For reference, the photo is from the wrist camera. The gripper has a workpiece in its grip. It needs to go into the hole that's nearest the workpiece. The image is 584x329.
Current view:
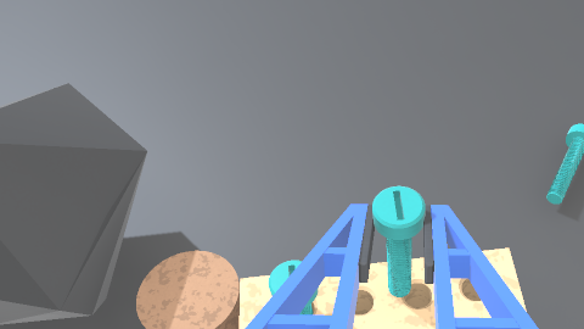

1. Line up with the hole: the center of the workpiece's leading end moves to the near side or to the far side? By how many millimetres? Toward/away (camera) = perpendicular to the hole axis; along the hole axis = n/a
Near side, 2 mm
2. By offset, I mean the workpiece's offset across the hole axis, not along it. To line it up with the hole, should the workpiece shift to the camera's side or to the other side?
the camera's side
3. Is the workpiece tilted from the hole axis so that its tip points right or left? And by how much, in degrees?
0°
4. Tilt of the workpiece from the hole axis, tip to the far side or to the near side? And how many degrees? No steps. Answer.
0°
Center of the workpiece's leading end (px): (399, 287)
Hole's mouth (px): (417, 293)
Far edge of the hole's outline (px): (417, 281)
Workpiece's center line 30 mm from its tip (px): (398, 219)
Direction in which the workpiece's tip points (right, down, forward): [0.02, 0.59, 0.80]
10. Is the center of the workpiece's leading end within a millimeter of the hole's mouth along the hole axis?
Yes
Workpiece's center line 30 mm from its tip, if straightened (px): (398, 219)
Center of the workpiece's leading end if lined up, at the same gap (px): (418, 293)
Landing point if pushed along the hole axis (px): (399, 288)
